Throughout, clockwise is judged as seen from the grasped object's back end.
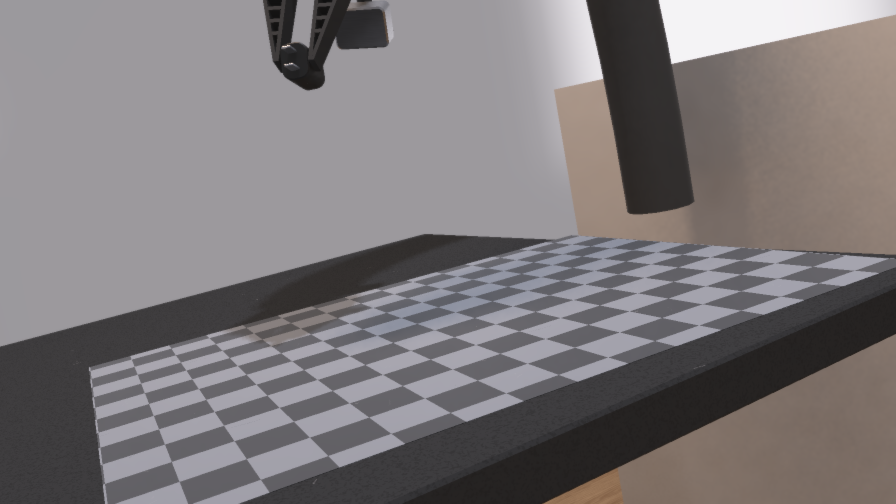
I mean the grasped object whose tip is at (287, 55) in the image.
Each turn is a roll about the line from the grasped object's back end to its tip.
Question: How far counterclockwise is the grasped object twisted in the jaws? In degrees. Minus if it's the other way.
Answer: -9
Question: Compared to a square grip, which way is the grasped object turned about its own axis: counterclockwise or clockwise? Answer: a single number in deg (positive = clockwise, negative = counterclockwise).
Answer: 9
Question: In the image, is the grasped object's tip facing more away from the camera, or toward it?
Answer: Toward
